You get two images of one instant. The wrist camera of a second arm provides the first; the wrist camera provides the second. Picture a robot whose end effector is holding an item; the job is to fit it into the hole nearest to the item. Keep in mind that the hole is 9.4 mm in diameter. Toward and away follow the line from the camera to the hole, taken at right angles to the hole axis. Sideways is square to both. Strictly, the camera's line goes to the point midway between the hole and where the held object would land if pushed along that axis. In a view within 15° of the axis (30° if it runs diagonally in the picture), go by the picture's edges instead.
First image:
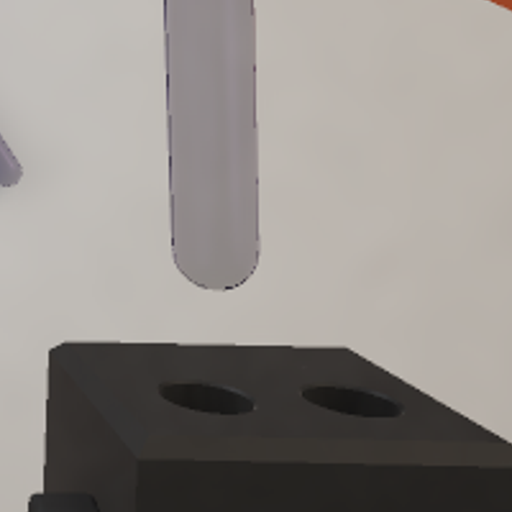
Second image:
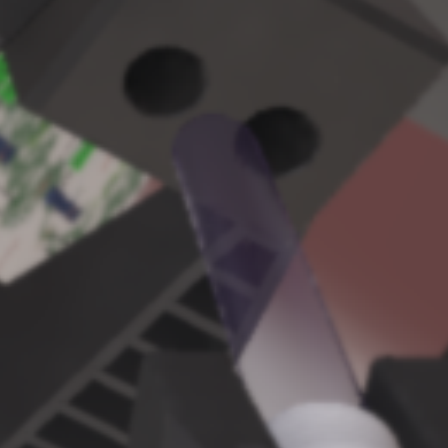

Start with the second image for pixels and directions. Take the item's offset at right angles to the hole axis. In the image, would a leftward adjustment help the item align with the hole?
Yes
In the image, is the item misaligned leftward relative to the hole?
No
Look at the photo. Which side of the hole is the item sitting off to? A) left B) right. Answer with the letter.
B
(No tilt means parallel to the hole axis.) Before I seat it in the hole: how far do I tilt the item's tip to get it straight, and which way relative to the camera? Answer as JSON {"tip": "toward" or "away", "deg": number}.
{"tip": "toward", "deg": 3.4}
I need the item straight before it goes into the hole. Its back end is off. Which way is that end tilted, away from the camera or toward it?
Toward the camera.
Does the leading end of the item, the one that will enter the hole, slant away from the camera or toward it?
away
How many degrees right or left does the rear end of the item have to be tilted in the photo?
4.8° right.
